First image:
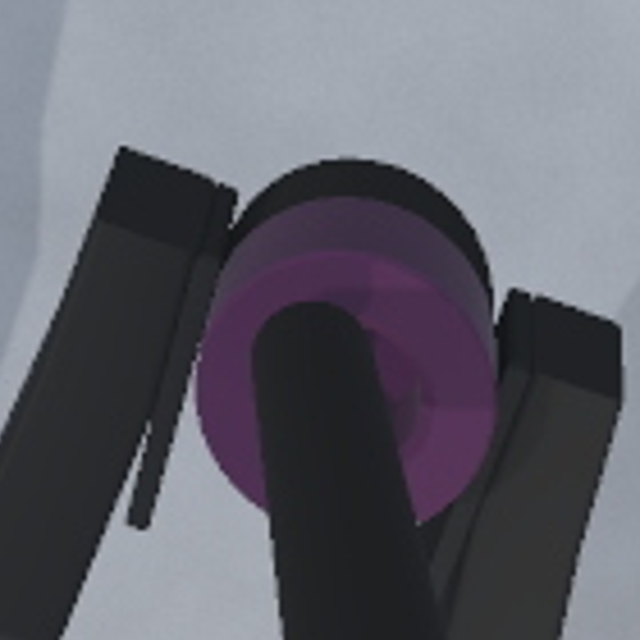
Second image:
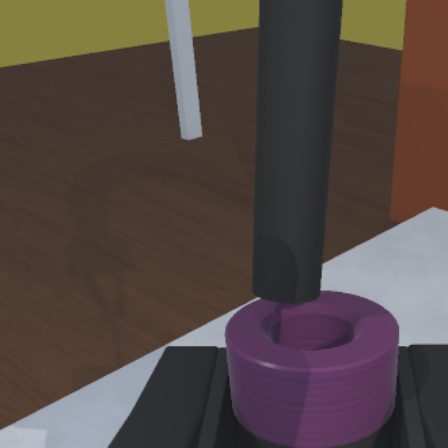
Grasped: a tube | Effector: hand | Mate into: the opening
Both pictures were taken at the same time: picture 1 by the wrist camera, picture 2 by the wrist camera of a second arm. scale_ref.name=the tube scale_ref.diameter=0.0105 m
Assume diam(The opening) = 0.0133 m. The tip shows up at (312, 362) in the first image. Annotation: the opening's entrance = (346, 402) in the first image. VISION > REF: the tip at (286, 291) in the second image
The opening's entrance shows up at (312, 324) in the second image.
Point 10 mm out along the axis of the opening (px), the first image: (341, 452)
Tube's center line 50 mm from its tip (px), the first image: (358, 610)
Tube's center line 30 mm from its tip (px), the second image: (297, 74)
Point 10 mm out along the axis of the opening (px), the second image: (311, 262)
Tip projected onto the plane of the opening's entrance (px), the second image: (287, 313)
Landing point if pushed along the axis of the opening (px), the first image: (315, 345)
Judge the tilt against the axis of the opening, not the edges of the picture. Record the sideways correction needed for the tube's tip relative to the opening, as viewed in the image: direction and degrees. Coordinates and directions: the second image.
Right, 5°
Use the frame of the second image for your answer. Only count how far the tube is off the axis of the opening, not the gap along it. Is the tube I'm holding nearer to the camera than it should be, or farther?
It's farther than it should be.
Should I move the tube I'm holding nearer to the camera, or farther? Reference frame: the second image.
I should move it nearer.
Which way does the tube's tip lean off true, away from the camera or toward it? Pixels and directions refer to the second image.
Toward
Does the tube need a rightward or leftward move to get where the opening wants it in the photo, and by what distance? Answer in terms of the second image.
Rightward, 3.9 mm
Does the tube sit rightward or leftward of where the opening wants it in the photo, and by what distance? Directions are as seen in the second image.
Leftward, 3.9 mm
